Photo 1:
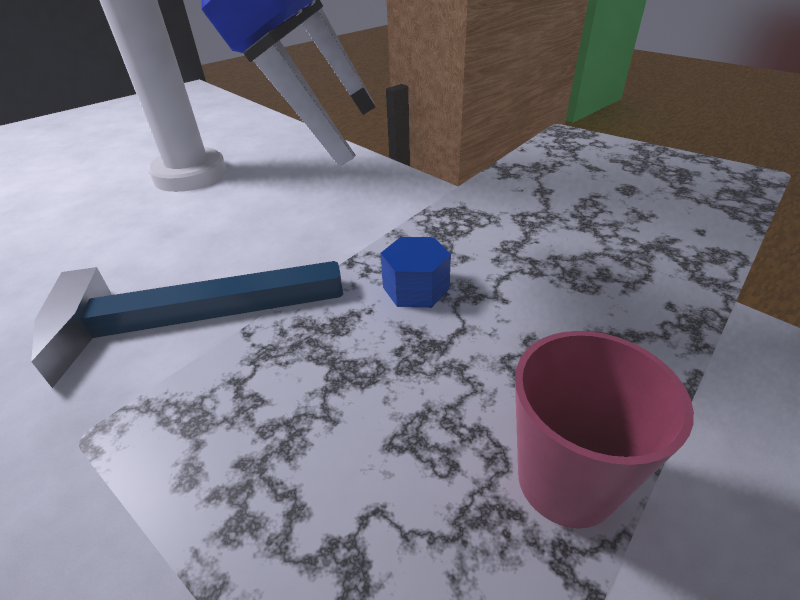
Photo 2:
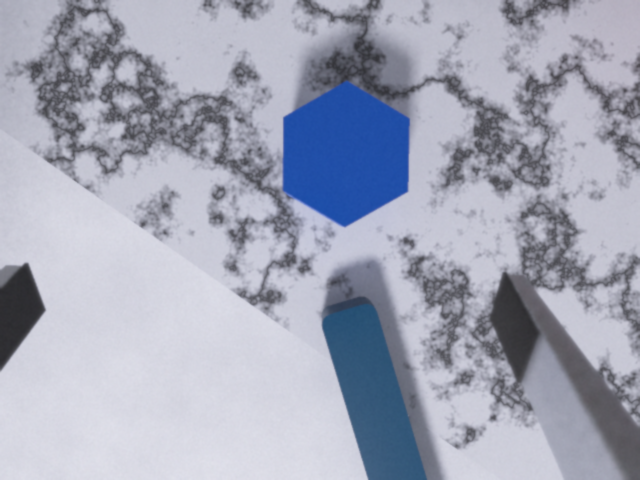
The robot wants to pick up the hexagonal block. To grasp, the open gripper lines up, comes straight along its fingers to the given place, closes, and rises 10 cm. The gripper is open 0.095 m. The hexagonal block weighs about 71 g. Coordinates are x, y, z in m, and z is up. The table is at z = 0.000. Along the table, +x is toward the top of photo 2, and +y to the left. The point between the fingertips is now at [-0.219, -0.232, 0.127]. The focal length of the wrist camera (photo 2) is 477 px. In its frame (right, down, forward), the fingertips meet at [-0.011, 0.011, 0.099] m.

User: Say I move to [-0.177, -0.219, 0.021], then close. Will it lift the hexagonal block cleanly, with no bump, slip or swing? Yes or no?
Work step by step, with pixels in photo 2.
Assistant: Open fingertips: [148, 155] and [371, 159]
Their height above the table: 0.021 m
Way in: a finger hits the hexagonal block at [376, 194].
Answer: No
